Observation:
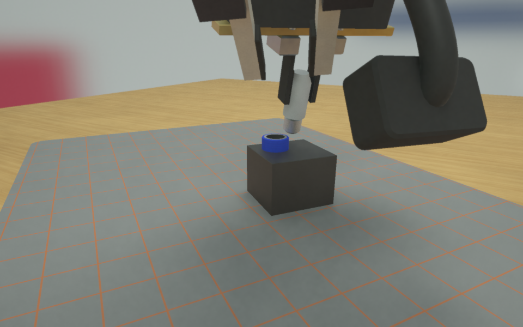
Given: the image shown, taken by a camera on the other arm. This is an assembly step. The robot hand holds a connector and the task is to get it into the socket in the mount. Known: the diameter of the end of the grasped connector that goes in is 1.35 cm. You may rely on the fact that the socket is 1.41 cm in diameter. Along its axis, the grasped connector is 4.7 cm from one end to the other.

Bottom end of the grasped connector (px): (291, 131)
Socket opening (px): (275, 136)
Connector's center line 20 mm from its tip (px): (295, 107)
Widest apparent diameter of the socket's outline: 19 px
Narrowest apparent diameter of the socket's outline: 5 px
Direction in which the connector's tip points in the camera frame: [-0.10, 0.82, 0.56]
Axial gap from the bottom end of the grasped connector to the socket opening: 1.5 mm
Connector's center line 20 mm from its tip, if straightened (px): (292, 105)
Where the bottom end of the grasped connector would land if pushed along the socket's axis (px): (291, 132)
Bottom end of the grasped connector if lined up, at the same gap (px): (275, 134)

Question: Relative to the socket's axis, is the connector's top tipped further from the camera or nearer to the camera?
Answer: Nearer

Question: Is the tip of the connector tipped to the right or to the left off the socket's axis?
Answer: Left

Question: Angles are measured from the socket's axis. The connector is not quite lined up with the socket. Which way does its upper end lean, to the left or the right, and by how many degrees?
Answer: To the right, 6°

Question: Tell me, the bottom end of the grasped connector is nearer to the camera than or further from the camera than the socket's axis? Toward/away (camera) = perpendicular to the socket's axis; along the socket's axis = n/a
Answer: Further
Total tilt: 16°
